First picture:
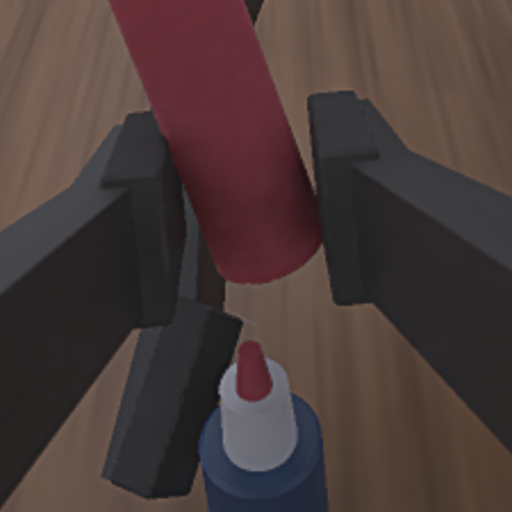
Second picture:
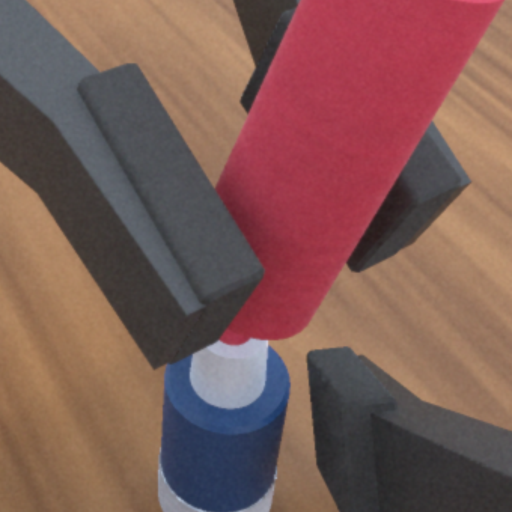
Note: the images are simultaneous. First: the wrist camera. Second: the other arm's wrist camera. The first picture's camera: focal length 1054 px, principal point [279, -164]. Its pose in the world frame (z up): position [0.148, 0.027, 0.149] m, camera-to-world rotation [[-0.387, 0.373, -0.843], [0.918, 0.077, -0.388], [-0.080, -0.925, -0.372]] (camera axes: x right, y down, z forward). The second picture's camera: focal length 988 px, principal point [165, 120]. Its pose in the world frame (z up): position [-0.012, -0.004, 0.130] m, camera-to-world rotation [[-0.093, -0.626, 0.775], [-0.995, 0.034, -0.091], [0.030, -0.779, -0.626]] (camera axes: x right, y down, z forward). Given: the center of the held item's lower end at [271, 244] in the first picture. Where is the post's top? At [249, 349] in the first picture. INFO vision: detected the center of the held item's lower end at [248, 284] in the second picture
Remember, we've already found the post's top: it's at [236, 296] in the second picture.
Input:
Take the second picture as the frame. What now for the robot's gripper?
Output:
Swing the held item's top 15.2 degrees left and 2.9 degrees towards the camera, pivoting on its bottom. Shift the held item 1.1 mm left and 7.4 mm away from the camera. Then guide it straight on.
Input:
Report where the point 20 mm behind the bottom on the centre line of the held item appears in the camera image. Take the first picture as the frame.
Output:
[219, 109]
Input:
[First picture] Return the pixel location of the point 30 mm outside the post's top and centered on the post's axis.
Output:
[225, 153]
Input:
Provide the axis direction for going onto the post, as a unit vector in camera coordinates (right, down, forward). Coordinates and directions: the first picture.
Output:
[0.08, 0.92, 0.37]
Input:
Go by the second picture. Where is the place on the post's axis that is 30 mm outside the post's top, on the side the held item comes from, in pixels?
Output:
[259, 90]
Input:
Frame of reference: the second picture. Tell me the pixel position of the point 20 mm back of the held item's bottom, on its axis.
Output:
[322, 143]
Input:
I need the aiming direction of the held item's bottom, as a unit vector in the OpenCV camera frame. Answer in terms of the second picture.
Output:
[-0.30, 0.75, 0.59]
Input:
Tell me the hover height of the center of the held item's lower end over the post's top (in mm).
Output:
10.3
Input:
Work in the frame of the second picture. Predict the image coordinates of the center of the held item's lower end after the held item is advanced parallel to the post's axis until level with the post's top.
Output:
[240, 347]
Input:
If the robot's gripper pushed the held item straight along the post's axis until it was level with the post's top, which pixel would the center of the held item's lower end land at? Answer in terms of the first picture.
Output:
[278, 306]
